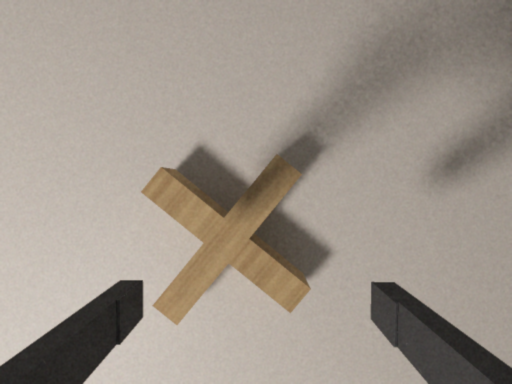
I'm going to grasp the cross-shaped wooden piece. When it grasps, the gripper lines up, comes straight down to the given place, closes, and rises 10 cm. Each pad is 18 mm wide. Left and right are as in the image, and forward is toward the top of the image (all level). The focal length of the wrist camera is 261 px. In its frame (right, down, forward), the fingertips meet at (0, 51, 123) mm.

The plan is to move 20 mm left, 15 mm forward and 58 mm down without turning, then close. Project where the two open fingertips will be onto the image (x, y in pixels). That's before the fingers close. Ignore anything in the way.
(151, 239) and (306, 240)

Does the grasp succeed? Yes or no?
No

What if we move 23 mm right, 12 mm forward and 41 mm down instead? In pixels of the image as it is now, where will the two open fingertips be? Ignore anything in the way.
(208, 250) and (378, 251)

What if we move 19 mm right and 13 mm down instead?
(191, 287) and (396, 288)

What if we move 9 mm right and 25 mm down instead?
(178, 278) and (366, 279)

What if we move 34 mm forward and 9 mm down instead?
(150, 224) and (363, 225)

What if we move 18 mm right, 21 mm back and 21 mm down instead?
(192, 318) and (385, 320)

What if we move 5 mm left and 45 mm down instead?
(166, 267) and (332, 268)
